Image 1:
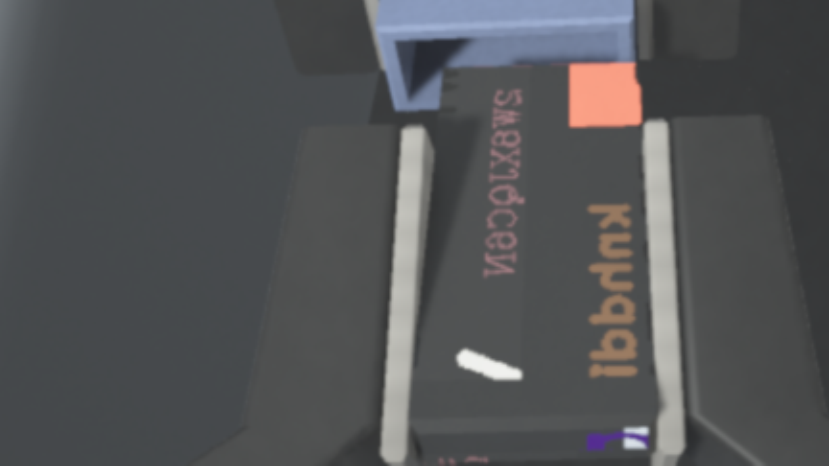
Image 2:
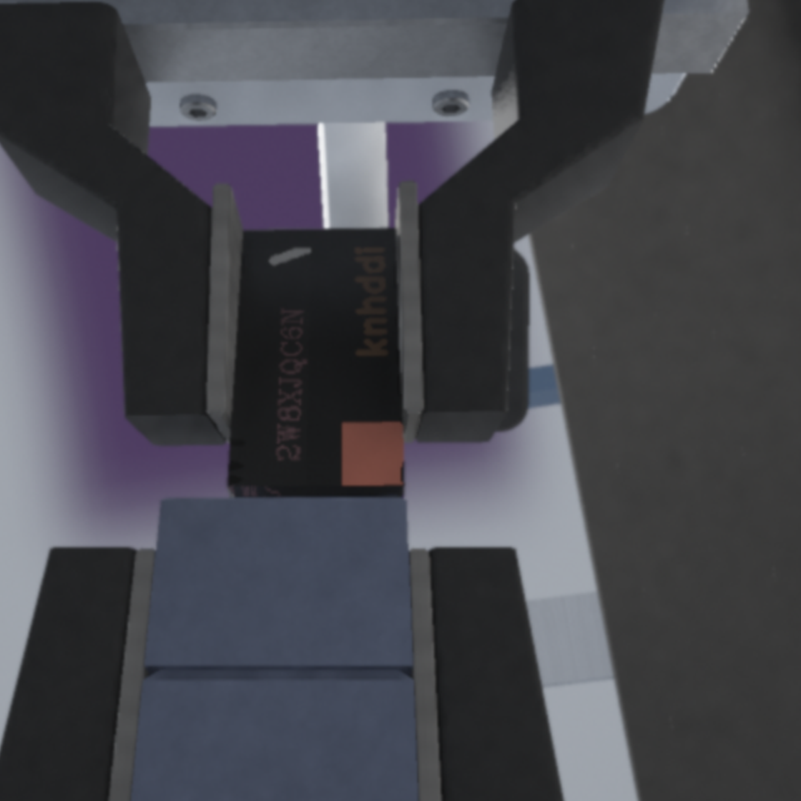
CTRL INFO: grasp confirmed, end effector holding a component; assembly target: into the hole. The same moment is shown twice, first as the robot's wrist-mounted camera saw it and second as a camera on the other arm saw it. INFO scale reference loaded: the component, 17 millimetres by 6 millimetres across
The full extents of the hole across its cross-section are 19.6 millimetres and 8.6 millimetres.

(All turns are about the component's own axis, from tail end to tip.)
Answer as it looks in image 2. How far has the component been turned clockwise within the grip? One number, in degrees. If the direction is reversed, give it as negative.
0.0
